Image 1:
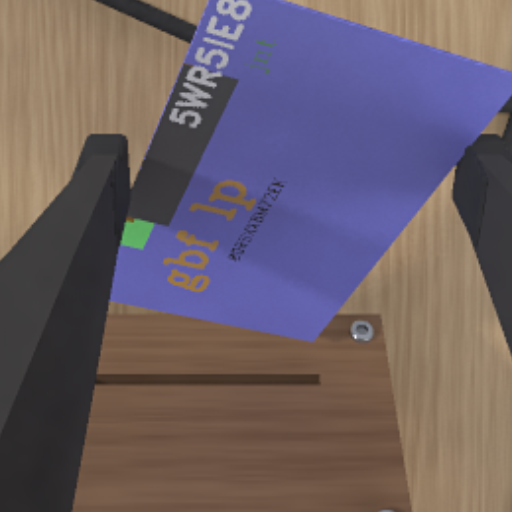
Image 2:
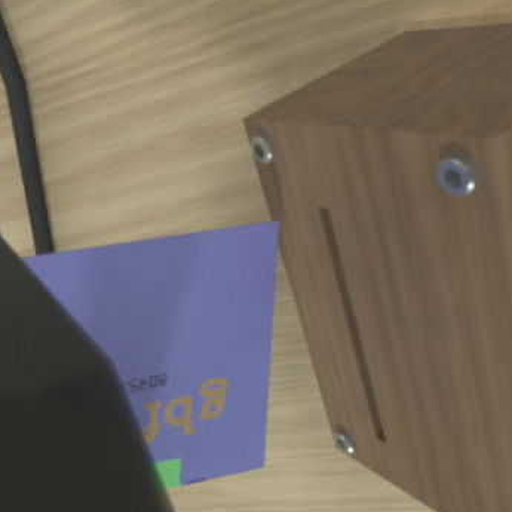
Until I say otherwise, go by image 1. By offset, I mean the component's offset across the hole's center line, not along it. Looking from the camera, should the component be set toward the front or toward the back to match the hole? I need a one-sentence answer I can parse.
It should be set toward the front.
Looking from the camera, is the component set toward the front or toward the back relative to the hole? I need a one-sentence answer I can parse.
It is set toward the back.
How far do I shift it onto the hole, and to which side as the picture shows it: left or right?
2 mm to the left
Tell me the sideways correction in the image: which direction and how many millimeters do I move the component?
Left, 2 mm
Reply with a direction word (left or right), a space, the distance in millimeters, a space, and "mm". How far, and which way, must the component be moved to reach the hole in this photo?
left 2 mm
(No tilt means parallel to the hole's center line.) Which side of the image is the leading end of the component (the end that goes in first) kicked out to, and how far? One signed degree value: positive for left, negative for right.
20°
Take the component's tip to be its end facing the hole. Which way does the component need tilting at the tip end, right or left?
Right
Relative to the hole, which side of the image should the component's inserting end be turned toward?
Right
